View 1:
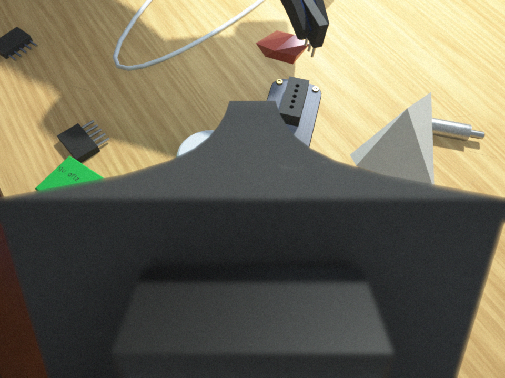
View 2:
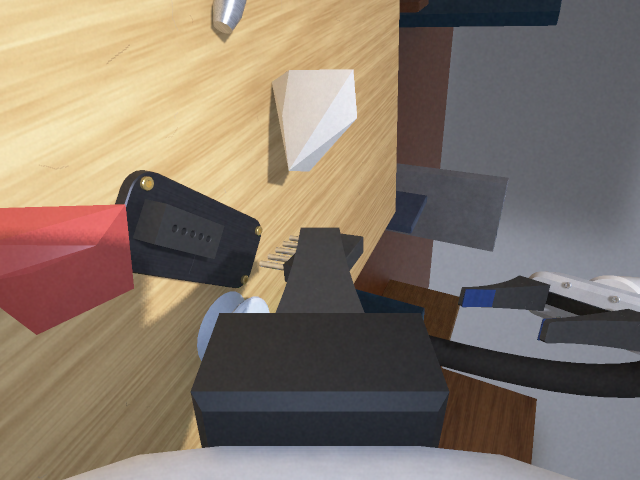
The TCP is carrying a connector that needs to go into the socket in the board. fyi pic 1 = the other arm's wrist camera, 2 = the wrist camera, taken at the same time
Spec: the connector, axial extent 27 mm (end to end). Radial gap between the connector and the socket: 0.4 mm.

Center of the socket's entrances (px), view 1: [294, 96]
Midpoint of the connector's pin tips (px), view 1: [305, 45]
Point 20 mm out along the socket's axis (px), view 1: [297, 76]
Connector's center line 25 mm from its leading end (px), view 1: [313, 12]
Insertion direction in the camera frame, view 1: [-0.01, 0.49, 0.87]
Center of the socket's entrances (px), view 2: [193, 234]
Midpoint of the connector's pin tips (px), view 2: [276, 249]
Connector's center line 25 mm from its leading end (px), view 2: [344, 261]
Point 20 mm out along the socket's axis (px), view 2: [233, 244]
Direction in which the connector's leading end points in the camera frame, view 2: [-0.91, -0.13, 0.39]
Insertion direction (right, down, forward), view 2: [-0.89, -0.20, 0.40]
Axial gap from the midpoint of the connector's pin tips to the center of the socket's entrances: 42 mm
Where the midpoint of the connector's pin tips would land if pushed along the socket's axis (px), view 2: [184, 226]
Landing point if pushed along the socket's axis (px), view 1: [298, 90]
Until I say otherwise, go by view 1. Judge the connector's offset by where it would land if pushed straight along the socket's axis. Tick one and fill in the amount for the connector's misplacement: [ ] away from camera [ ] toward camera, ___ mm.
Away from camera, 6 mm
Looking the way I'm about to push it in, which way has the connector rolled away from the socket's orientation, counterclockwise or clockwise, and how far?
Counterclockwise, 35.5°.
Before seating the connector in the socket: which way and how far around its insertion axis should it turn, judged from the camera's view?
clockwise 35.5°
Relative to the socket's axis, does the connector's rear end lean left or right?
Right
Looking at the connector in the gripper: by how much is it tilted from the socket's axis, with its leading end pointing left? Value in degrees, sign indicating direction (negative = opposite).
4.3
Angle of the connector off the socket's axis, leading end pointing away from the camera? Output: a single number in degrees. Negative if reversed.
0.8
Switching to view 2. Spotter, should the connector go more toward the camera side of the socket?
No
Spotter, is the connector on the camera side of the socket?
Yes
